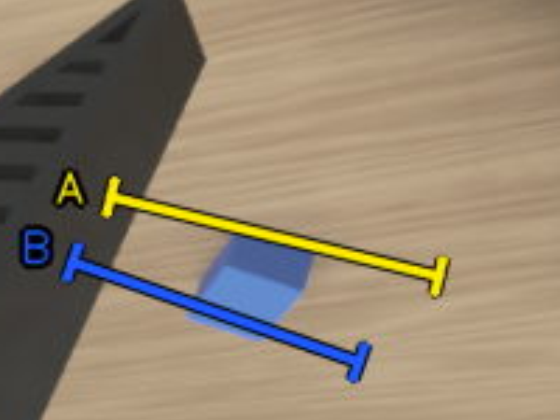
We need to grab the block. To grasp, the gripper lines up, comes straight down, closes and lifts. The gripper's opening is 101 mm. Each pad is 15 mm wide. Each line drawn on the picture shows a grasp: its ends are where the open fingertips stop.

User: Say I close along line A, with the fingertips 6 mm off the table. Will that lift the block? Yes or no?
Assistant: No
